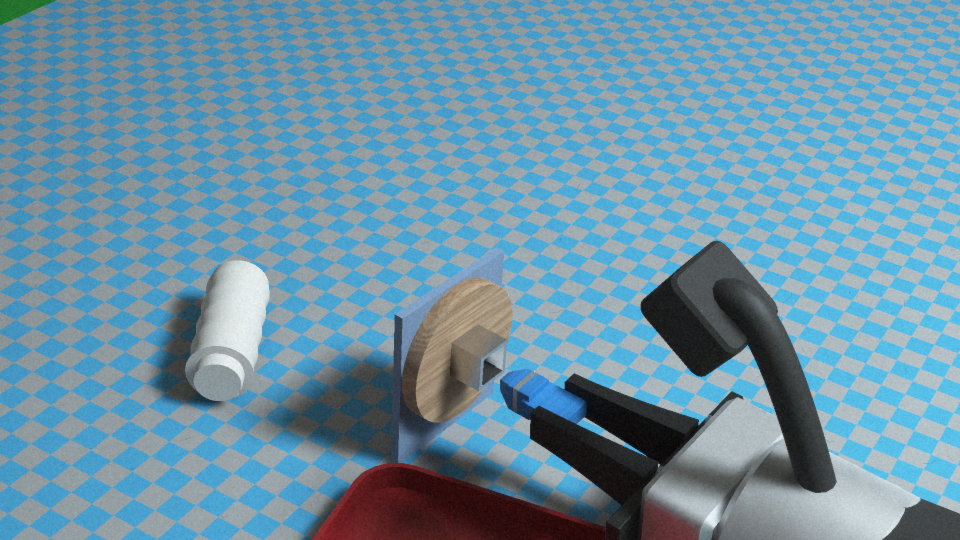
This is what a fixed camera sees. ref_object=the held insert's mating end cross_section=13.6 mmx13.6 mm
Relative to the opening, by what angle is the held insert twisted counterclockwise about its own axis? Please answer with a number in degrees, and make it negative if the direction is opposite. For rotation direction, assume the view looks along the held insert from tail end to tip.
6
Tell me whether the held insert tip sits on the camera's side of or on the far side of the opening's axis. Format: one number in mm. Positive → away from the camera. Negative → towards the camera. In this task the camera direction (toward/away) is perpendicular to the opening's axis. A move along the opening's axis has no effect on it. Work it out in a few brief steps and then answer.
Tip at [504, 380], opening at [493, 365]
Gap along the axis ≈ 8.9 mm
Pushed straight in, it lands at [487, 371]
Its miss has a component of 1.6 px towards the camera
Scale that way ≈ 1.08 px/mm
Offset = 1.6 / 1.08 = 1.5 mm
Answer: -1.5
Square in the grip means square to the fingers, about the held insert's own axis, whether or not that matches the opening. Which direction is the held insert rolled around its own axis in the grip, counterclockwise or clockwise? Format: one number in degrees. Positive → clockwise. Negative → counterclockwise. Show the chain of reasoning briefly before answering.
Across its tip, its midline runs from [499, 384] to [509, 376]
Square in the fingers, that would run from [499, 384] to [509, 376]
So it's rolled about 0°
Answer: 0
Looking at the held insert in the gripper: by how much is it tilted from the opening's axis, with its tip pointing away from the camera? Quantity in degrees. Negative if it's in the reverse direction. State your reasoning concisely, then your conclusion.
If it were straight, the held insert would be seen about 64° from end-on
It's seen about 63° from end-on
Its tail end leans 64 - 63 = 1° towards the camera, so its tip points away from the camera
Answer: 1
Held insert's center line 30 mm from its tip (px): [562, 412]
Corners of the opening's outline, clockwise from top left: [483, 360], [504, 345], [502, 370], [481, 386]
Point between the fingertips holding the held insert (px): [550, 404]
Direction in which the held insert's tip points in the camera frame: [-0.77, -0.39, 0.50]
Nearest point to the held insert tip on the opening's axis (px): [509, 374]
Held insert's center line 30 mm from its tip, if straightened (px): [562, 412]
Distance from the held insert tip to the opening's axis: 3.6 mm
